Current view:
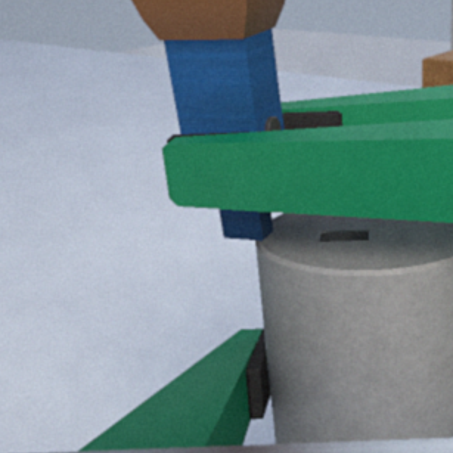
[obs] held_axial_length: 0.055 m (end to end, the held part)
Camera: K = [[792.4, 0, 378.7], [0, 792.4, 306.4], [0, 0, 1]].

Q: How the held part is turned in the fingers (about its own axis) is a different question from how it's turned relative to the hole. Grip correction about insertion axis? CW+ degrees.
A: -20°

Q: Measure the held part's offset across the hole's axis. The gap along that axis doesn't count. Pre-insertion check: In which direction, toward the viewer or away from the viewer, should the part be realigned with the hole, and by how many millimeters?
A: Toward the viewer, 1.9 mm

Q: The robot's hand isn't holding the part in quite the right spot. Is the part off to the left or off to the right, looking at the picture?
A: It's off to the left.

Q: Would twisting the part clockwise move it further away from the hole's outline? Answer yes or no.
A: Yes

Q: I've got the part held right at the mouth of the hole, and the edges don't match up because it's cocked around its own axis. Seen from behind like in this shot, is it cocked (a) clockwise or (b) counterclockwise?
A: a

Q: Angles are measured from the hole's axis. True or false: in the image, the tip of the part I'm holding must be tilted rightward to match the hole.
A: False

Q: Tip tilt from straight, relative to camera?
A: 3° away from the camera.

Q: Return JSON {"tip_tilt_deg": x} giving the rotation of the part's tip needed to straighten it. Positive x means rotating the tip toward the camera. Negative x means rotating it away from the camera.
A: {"tip_tilt_deg": 3}
